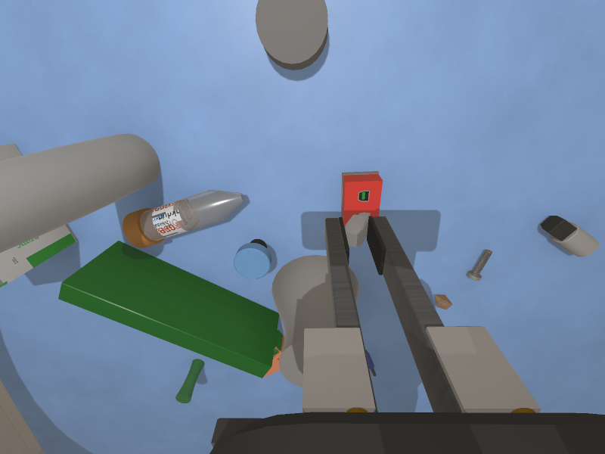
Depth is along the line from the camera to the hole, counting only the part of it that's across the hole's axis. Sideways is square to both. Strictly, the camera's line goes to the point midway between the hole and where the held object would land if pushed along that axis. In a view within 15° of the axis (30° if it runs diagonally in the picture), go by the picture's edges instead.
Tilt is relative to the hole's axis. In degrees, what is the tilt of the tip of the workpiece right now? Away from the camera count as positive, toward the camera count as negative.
+16.5°
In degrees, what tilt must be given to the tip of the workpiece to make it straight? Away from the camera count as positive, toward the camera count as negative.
-16.5°
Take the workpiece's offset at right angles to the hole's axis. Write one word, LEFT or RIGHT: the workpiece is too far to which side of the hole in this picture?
LEFT
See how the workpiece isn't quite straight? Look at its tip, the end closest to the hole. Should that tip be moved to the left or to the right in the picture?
Left
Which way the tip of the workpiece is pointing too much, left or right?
It points too much to the right.
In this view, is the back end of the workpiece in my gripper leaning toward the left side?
Yes
